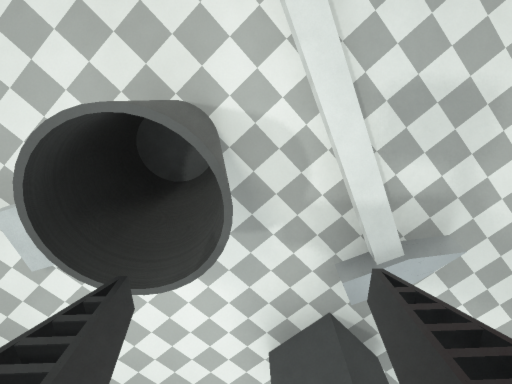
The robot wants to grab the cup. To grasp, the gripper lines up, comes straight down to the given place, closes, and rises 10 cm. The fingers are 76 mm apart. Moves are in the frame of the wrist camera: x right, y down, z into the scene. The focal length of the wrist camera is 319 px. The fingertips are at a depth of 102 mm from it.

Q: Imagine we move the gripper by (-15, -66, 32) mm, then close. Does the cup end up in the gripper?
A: No

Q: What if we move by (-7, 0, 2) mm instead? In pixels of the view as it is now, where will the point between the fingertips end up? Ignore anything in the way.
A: (229, 287)

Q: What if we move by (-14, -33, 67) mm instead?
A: (227, 187)

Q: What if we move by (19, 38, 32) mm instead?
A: (298, 357)

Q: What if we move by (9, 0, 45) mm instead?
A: (272, 259)
